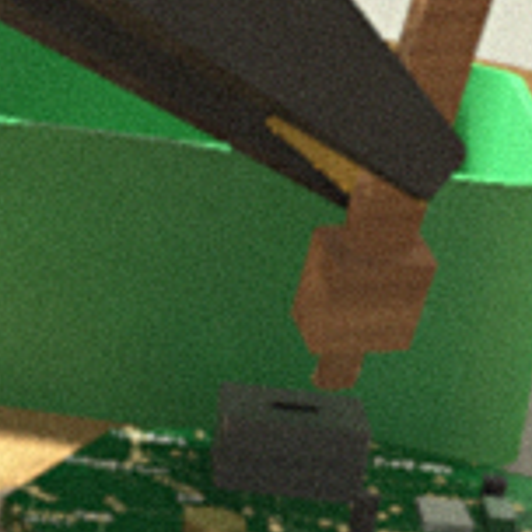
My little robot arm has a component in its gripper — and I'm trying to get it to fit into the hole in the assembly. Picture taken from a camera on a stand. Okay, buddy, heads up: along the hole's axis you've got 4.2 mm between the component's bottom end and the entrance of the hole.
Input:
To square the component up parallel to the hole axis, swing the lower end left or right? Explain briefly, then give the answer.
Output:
Lower end at [333, 383]
50 mm back along its center line: [429, 71]
If it were straight, that would be at [394, 16]
The difference has a component of 41.7 px right
At about 8.15 px/mm, that's 41.7 / 8.15 = 5.1 mm
Its upper end leans asin(5.1 / 50) = 6° that way, so its lower end points left
Final answer: Right
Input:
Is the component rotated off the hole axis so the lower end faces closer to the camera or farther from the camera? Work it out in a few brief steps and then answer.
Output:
If it were straight, the component would be seen about 74° from end-on
It's seen about 52° from end-on
Its upper end leans 74 - 52 = 22° closer to the camera, so its lower end points farther from the camera
Final answer: Farther
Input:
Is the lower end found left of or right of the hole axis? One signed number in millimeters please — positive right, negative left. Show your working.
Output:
Lower end at [333, 383], hole at [294, 406]
Gap along the axis ≈ 4.2 mm
Pushed straight in, it lands at [328, 412]
Its miss has a component of 34.6 px right
Scale that way ≈ 7.39 px/mm
Offset = 34.6 / 7.39 = 4.7 mm
Final answer: 4.7
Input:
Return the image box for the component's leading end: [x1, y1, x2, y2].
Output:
[312, 376, 354, 390]
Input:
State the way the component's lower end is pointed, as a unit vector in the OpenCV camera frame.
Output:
[-0.10, 0.74, 0.67]
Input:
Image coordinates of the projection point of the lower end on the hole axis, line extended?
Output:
[299, 378]
